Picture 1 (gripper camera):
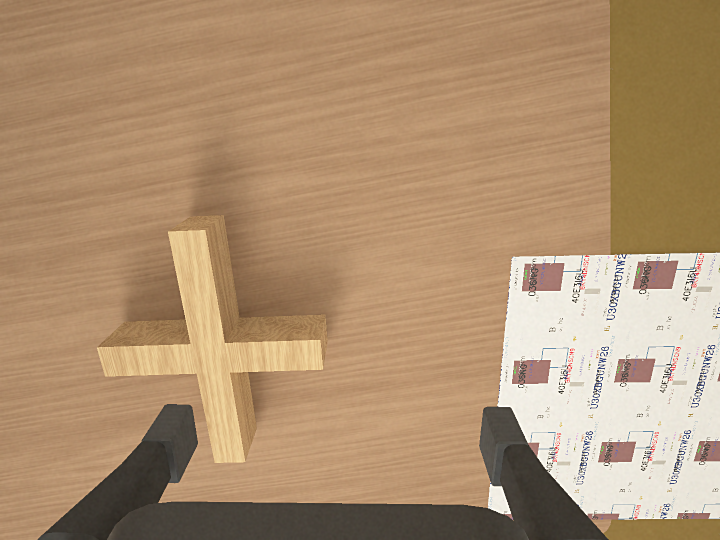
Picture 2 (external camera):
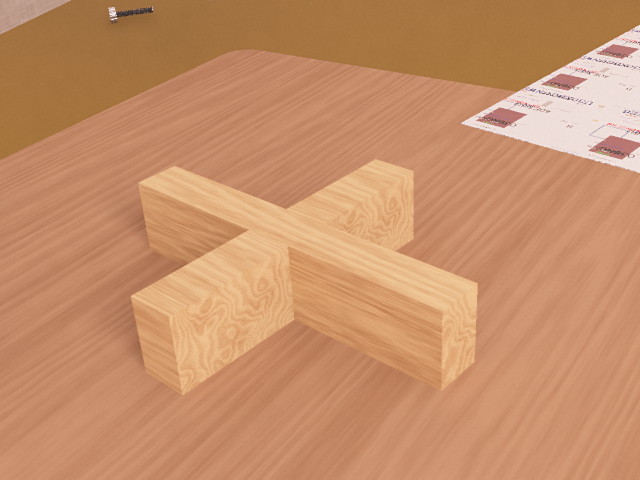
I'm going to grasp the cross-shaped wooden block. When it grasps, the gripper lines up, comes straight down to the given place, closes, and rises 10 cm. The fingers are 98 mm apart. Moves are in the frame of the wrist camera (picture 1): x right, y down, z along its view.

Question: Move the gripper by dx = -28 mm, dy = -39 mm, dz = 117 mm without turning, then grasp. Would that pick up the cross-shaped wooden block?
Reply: No.

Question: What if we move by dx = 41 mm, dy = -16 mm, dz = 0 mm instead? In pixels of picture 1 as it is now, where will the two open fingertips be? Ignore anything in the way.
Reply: (313, 378) and (599, 380)
